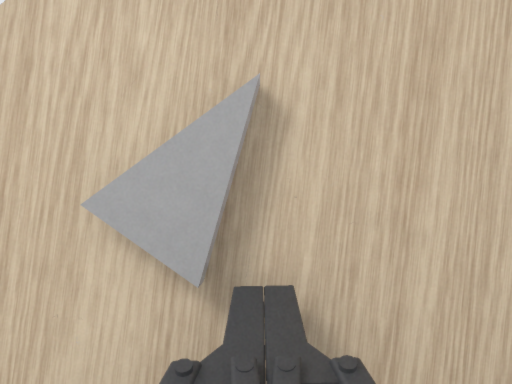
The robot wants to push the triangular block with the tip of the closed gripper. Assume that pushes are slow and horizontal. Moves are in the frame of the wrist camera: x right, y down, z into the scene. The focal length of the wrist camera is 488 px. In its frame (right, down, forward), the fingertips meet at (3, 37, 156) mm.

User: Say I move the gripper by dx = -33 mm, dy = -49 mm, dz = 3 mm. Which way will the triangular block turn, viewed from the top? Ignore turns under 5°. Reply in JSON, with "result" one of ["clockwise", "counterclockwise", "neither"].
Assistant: {"result": "clockwise"}
